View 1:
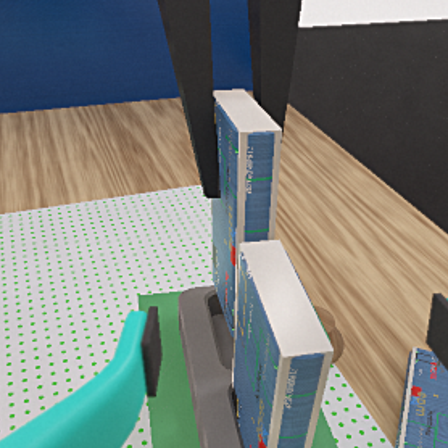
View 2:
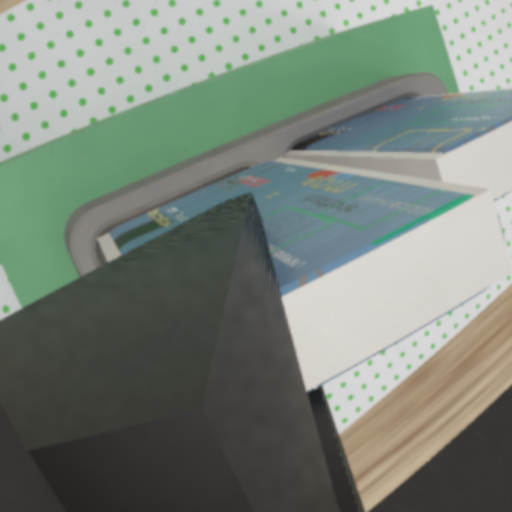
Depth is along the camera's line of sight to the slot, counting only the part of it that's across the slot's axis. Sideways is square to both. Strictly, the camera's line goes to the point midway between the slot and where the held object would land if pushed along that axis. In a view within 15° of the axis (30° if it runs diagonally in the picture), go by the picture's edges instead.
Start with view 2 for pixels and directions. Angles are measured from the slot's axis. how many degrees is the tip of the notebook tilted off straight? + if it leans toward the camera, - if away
-3°
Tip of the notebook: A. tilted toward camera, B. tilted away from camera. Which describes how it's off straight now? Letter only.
B
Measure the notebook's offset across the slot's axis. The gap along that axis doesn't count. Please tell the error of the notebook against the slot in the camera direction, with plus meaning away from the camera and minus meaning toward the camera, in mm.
-1.2 mm
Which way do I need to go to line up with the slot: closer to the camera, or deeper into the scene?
Deeper into the scene.
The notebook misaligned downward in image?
No
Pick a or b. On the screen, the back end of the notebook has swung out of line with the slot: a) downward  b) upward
a
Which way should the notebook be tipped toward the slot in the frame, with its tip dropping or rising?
dropping
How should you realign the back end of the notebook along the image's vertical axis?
Tilt it up
